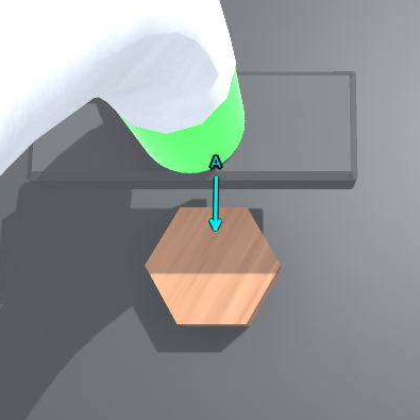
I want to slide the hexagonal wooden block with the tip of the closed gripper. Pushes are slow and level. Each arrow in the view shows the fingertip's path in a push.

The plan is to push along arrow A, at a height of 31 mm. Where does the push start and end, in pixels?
From (216, 177) to (215, 229)

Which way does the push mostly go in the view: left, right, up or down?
down

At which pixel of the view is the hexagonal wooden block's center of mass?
(216, 269)

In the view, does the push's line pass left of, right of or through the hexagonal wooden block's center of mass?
Through it

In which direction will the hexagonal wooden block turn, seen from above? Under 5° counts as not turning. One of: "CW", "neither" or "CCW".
neither
